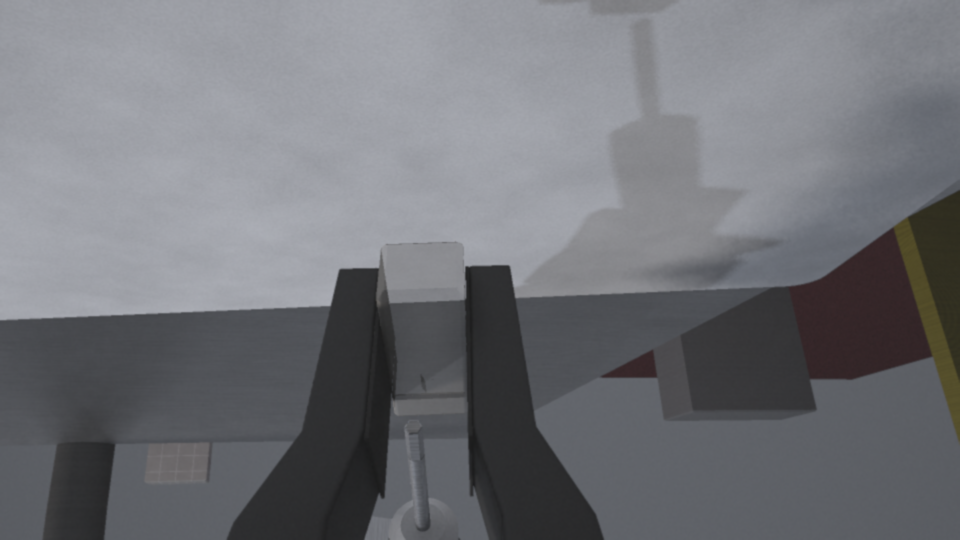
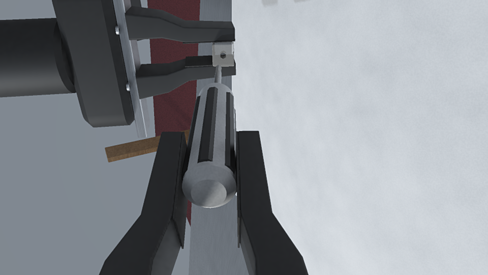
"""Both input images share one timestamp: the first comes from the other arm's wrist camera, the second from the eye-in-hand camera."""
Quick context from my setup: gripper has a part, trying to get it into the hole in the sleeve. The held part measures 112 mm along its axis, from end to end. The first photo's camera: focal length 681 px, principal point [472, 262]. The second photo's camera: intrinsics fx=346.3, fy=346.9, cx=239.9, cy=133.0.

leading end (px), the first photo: [413, 426]
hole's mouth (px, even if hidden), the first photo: [431, 386]
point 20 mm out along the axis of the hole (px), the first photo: [437, 444]
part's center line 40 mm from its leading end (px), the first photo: [422, 521]
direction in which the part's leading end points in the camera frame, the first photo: [0.00, -0.73, -0.69]
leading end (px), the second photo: [218, 67]
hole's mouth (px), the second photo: [223, 55]
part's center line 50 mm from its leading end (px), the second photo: [215, 104]
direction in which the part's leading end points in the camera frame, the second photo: [-0.03, -0.50, 0.86]
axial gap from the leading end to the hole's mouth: 9 mm
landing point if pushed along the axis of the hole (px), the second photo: [219, 62]
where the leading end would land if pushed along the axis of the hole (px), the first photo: [409, 398]
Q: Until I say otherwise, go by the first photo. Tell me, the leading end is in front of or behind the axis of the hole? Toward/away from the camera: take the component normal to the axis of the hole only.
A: in front
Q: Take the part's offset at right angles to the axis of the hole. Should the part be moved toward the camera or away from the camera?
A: away from the camera
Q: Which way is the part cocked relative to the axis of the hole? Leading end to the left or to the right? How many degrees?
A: right, 1°
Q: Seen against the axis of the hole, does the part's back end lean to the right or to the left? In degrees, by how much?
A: left, 1°
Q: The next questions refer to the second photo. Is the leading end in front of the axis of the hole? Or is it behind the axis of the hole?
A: behind
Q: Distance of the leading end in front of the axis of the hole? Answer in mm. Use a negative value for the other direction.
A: -4
